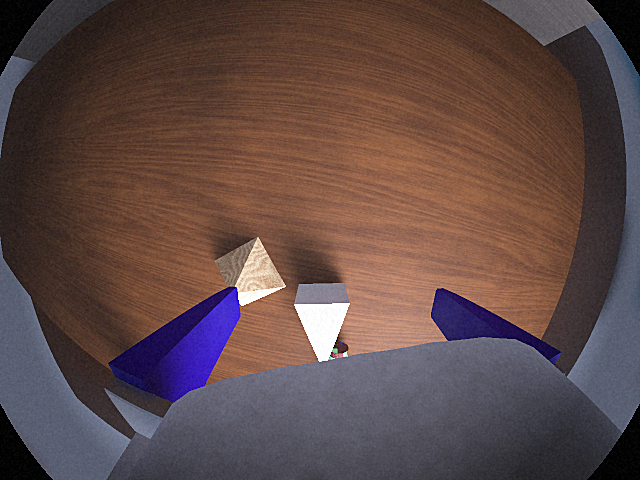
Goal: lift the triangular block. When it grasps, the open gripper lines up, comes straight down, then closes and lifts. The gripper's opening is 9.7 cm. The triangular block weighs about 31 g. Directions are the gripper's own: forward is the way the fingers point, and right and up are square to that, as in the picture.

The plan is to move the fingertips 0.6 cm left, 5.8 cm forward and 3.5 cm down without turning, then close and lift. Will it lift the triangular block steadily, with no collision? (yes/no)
yes

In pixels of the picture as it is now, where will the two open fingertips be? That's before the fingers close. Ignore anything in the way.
(261, 307) and (385, 309)

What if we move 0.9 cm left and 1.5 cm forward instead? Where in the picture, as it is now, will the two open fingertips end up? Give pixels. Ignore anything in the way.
(233, 288) and (408, 291)

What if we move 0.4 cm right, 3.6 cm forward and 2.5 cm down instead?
(266, 311) and (408, 311)
